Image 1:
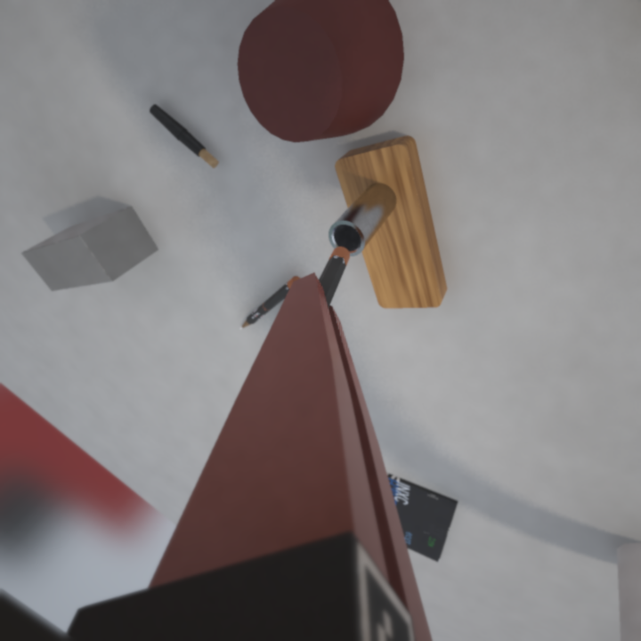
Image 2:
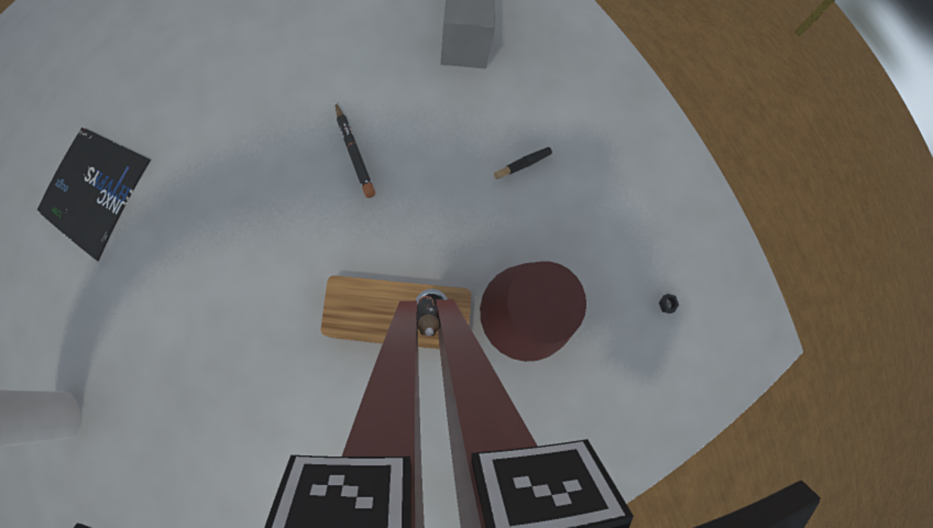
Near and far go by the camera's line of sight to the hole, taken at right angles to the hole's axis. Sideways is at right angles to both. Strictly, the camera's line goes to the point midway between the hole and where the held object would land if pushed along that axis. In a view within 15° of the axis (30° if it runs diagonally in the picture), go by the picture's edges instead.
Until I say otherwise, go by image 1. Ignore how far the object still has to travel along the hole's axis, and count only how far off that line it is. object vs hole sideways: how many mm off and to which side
2.6 mm, right
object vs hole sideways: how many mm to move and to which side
2.6 mm, left
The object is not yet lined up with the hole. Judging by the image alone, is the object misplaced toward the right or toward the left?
Toward the right
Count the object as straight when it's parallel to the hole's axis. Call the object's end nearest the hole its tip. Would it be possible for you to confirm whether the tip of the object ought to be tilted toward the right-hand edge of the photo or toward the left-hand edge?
It ought to be tilted toward the right-hand edge.
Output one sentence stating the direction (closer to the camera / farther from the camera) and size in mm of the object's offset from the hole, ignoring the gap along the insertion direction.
The object is 1.4 mm farther from the camera.
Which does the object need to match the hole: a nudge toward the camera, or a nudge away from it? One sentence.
It needs a nudge toward the camera.
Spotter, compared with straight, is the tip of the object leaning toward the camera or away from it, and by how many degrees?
Away from the camera, 12°
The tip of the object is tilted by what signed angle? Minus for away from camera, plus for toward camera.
-12°
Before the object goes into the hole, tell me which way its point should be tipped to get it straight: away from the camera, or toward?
Toward
